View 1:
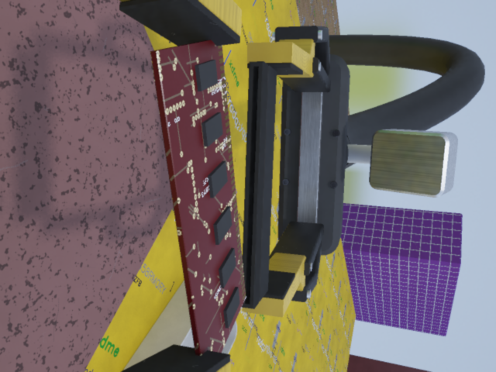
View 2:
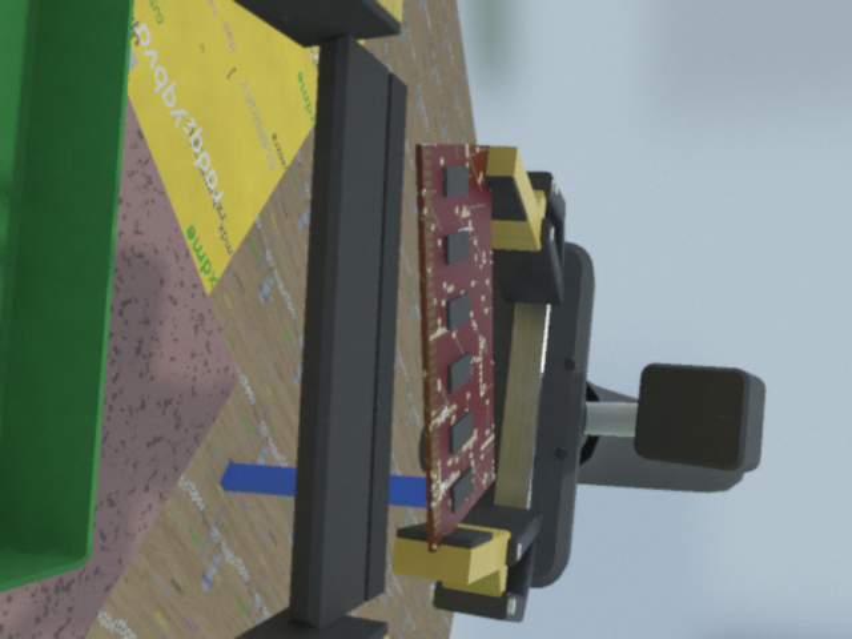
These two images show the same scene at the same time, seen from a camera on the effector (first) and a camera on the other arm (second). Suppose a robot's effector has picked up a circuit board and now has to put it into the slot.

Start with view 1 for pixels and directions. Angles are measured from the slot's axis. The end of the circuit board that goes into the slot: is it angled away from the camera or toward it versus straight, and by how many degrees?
Toward the camera, 5°
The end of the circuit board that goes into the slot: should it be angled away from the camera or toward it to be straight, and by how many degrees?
Away from the camera, 5°
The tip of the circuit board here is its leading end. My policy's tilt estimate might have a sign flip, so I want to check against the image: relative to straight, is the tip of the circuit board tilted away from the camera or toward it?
The tip is tilted toward the camera.
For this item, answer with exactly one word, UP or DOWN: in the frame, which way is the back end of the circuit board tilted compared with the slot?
DOWN
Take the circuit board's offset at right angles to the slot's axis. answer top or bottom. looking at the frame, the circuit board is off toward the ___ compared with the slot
top
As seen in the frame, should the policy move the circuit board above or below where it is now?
Below
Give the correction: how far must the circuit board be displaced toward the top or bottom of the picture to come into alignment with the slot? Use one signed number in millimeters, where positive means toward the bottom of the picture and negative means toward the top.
+4.0 mm
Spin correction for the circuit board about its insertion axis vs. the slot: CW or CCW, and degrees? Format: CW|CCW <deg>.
CW 2
